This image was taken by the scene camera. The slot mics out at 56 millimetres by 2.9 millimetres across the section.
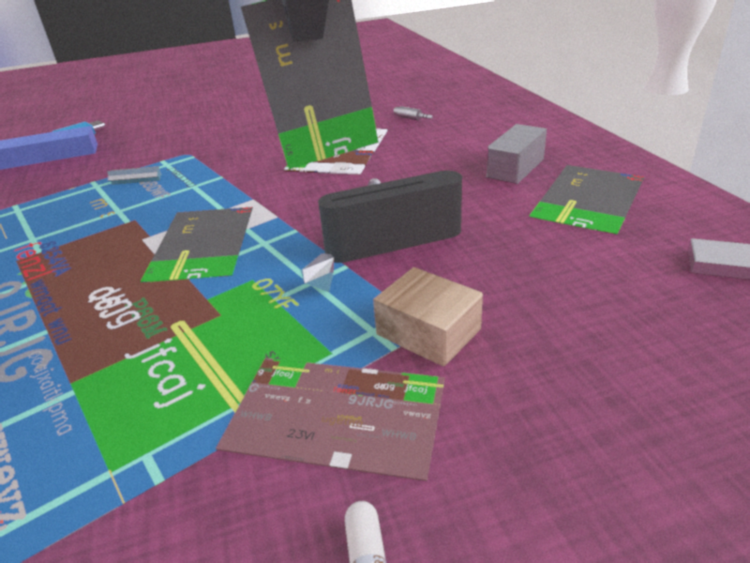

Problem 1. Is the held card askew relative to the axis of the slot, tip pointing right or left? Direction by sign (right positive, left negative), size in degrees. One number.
7
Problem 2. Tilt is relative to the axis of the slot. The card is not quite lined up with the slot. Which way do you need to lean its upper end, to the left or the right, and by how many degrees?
To the right, 7°
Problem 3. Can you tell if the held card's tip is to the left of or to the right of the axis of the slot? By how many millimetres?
23 mm left
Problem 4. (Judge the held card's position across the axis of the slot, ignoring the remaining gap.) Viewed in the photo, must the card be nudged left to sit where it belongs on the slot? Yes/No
No
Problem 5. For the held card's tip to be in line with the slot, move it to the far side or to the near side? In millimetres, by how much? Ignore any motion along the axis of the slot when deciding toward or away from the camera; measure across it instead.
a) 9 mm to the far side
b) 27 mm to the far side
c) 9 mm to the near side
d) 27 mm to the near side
c
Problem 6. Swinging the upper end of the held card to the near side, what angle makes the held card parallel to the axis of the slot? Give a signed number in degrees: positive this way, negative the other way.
-1
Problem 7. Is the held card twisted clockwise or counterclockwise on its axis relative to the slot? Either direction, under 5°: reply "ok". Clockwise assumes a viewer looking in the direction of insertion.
ok
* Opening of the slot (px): [378, 190]
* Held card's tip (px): [334, 155]
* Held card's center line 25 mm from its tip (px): [324, 113]
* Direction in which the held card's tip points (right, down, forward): [0.18, 0.79, 0.59]
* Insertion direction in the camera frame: [0.07, 0.82, 0.57]
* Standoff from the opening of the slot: 20 mm
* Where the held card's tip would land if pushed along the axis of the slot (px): [337, 188]
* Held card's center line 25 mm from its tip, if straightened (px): [329, 112]
